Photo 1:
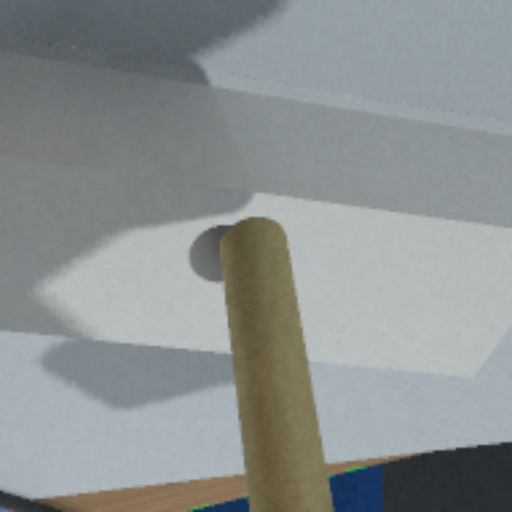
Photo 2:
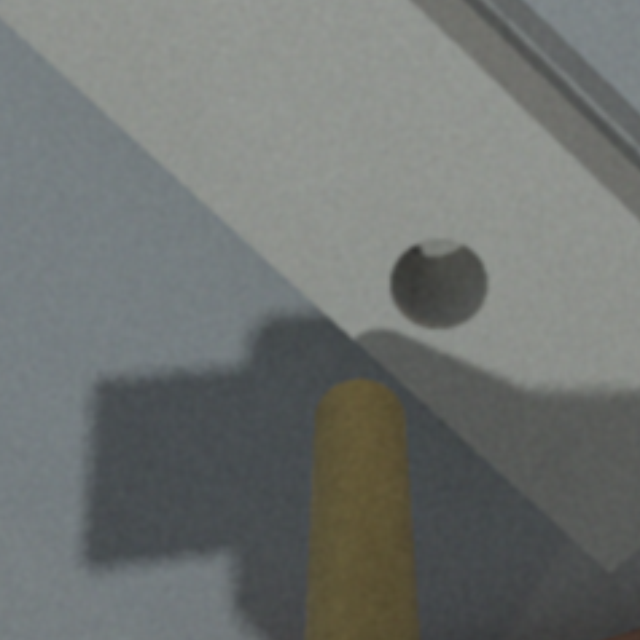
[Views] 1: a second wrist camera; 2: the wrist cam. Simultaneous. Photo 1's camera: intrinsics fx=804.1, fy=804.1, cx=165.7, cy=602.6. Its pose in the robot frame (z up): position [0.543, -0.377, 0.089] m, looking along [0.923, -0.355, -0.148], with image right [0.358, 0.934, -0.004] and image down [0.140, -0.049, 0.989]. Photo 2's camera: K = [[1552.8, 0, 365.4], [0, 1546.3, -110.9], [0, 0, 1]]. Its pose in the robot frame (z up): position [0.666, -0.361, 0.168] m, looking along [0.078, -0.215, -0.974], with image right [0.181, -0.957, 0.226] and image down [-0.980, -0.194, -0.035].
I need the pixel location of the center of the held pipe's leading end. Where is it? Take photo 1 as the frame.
[253, 246]
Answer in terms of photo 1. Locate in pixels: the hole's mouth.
[222, 254]
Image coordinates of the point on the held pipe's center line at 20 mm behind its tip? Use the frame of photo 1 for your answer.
[271, 373]
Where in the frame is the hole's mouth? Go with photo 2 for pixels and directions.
[438, 284]
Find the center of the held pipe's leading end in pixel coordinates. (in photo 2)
[359, 420]
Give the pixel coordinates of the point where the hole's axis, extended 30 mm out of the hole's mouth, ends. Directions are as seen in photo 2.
[455, 461]
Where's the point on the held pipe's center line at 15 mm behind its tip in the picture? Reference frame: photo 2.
[361, 521]
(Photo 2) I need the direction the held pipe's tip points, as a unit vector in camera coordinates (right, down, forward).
[-0.01, -0.20, 0.98]
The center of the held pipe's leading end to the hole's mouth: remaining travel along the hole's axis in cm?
1.14 cm
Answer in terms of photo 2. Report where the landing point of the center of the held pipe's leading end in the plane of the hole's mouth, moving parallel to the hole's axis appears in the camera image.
[360, 357]
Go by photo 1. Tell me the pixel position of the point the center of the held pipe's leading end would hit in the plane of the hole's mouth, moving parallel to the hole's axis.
[243, 184]
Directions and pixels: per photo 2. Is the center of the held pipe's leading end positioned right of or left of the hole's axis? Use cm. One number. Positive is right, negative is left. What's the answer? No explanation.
-0.77
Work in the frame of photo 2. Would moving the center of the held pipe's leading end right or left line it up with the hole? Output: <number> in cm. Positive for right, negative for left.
0.77
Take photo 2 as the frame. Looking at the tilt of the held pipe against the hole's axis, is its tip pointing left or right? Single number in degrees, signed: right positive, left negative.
-1
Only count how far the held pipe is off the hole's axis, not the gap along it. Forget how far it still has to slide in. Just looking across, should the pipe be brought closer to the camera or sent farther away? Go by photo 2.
closer
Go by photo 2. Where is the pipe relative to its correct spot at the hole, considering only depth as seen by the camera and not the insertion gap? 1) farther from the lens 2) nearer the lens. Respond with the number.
1
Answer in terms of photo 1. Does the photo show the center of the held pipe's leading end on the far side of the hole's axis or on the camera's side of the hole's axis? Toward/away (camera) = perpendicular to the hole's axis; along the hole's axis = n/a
camera's side
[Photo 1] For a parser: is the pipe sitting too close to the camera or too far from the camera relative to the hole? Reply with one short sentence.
It is too close to the camera.
